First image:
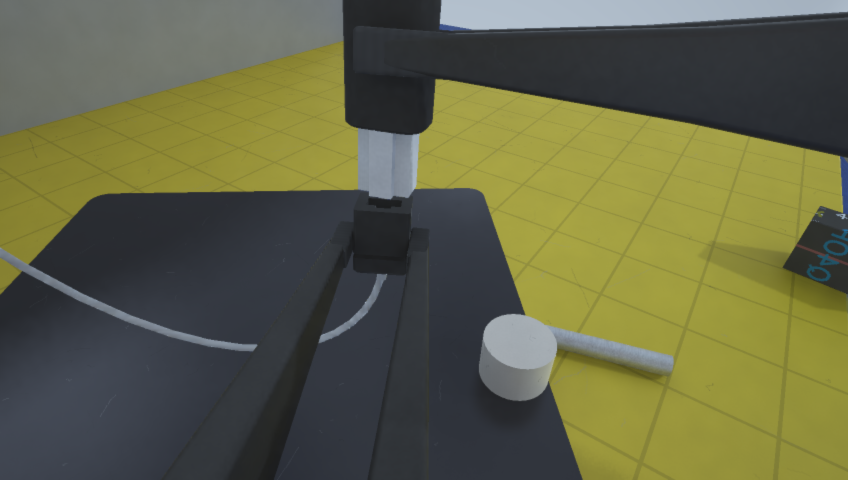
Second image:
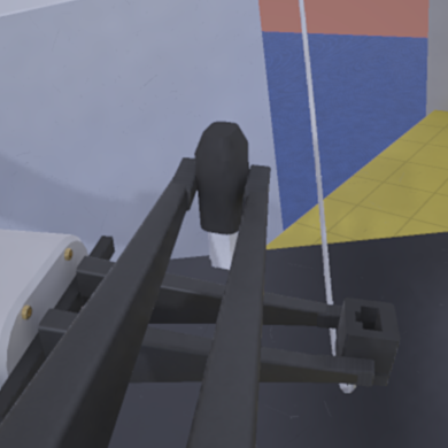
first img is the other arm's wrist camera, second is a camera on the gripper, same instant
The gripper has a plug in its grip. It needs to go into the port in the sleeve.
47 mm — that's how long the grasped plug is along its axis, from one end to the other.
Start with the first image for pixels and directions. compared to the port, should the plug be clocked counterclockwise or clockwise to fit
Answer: counterclockwise
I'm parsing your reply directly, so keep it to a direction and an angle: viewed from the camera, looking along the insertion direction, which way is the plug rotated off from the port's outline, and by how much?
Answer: clockwise 13°
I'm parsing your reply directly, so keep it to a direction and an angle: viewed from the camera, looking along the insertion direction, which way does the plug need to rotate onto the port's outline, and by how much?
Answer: counterclockwise 13°
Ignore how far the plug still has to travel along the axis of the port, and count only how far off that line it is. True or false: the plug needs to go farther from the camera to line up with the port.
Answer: True
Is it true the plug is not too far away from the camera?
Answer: Yes
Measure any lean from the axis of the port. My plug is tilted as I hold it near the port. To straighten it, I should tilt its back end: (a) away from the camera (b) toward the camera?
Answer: a
